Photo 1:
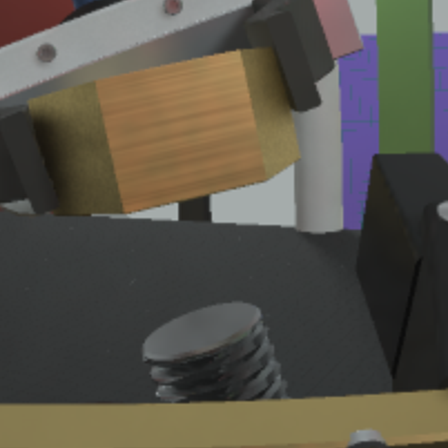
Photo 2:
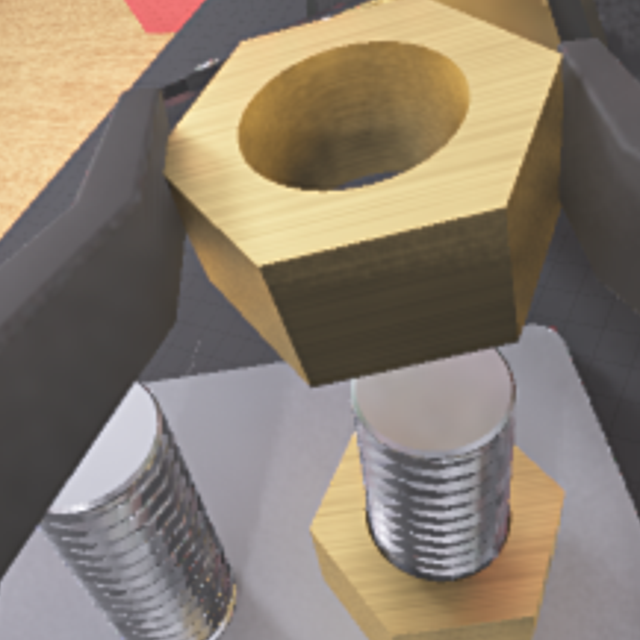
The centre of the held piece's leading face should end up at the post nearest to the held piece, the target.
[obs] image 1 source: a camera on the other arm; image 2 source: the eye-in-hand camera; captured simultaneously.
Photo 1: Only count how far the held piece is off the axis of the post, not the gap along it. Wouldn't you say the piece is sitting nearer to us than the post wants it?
Yes
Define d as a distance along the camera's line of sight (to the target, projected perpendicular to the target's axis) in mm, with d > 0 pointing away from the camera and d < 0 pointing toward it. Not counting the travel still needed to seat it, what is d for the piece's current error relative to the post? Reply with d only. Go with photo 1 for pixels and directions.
-3
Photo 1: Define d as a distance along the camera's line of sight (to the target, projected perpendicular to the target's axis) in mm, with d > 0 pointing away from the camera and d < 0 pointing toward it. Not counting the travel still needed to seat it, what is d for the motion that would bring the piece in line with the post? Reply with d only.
3
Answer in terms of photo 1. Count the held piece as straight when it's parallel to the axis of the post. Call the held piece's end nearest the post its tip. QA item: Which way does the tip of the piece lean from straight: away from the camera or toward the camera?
The tip leans 2° toward the camera.
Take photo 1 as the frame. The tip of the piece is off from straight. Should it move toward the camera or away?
away
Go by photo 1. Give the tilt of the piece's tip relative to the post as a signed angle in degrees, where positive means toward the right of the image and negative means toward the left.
-6°
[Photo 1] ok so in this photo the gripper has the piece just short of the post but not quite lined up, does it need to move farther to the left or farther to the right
farther to the left
